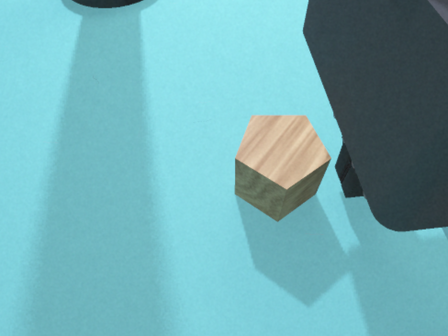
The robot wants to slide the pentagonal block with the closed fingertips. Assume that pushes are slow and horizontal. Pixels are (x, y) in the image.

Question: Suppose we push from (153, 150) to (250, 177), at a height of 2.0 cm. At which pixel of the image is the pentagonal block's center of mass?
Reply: (277, 165)

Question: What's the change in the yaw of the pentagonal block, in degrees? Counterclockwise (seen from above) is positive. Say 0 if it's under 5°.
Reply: 25
